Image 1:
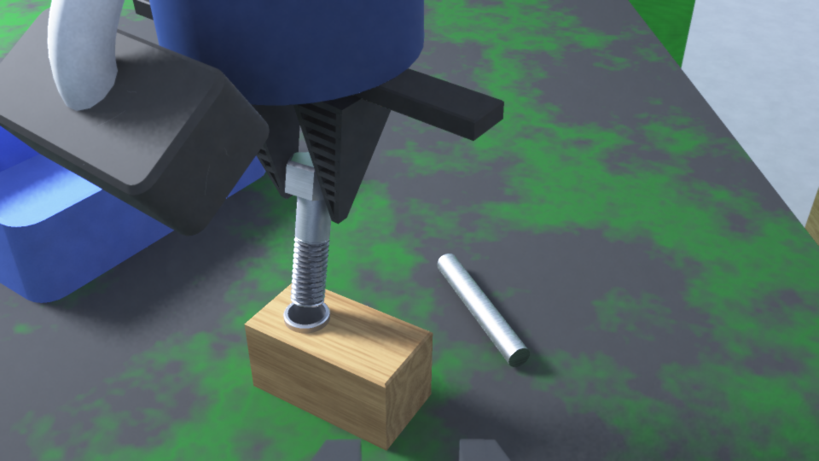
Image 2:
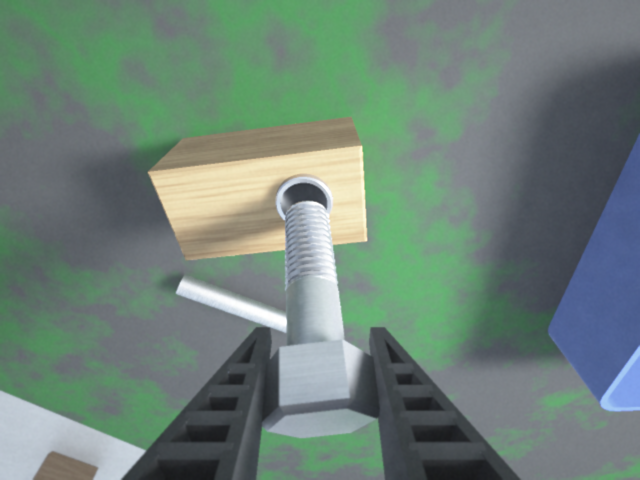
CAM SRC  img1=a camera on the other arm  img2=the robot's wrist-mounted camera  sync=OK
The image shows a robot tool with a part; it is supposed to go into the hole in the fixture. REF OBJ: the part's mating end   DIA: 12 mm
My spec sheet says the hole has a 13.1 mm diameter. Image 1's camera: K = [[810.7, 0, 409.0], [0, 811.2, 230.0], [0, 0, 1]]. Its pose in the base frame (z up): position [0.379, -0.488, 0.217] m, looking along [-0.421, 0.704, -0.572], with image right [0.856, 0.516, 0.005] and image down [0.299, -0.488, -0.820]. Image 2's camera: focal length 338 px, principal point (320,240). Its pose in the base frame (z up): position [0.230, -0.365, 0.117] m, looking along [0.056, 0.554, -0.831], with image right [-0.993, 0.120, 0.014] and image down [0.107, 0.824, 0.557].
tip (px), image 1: (307,300)
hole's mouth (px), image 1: (306,312)
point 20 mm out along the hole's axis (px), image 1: (302,266)
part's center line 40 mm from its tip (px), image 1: (315,190)
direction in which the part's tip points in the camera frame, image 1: [-0.11, 0.93, 0.36]
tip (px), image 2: (306,216)
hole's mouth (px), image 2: (304,204)
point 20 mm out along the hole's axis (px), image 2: (301,245)
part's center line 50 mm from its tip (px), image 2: (321,420)
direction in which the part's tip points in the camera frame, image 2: [-0.08, -0.75, 0.66]
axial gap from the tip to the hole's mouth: 3.9 mm
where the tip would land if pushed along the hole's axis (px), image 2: (306,209)
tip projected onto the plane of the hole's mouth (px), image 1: (308,308)
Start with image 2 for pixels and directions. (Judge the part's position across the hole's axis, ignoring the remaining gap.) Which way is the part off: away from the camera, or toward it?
away
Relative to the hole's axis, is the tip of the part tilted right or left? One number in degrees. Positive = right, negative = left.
-5
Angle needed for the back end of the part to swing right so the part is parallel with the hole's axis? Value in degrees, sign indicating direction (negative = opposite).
-5
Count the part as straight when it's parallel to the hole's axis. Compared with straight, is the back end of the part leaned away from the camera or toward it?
Away from the camera
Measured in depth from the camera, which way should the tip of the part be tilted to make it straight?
Away from the camera
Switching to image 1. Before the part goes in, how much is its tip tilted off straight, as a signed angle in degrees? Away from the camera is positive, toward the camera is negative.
-13°
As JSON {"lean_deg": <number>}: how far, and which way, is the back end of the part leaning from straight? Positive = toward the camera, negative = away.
{"lean_deg": -13}
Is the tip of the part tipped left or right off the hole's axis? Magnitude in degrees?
left, 8°
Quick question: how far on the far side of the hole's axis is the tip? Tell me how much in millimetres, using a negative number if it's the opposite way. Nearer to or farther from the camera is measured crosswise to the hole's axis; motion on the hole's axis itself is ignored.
+1.6
